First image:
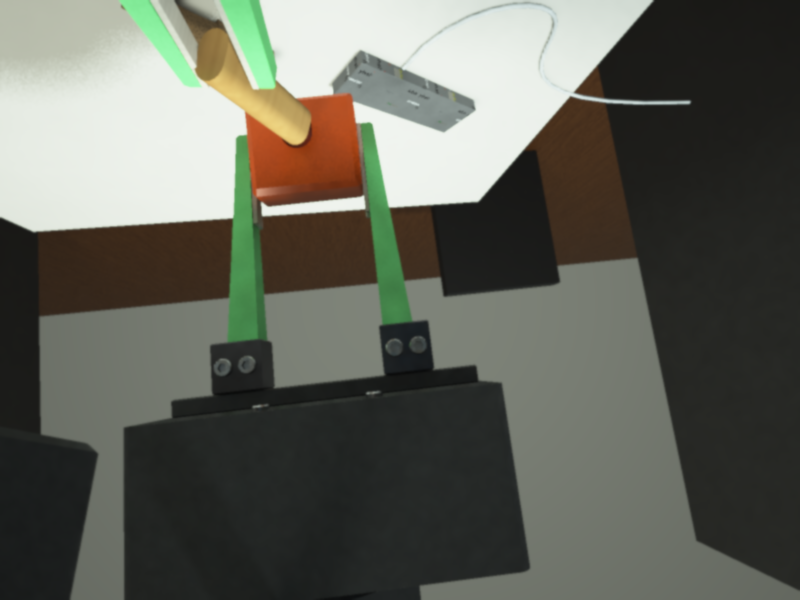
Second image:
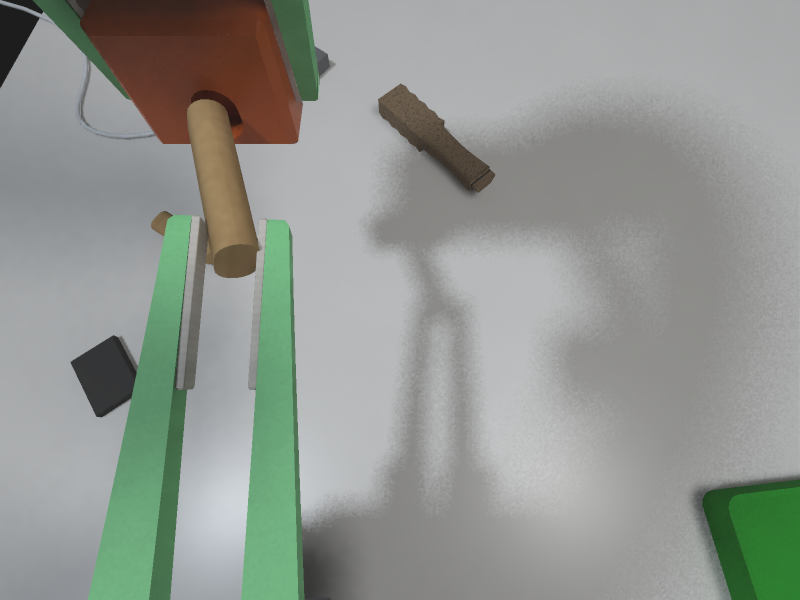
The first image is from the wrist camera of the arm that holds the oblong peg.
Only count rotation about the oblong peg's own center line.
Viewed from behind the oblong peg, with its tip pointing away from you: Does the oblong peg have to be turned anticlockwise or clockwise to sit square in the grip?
anticlockwise
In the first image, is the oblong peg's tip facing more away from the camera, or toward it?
away
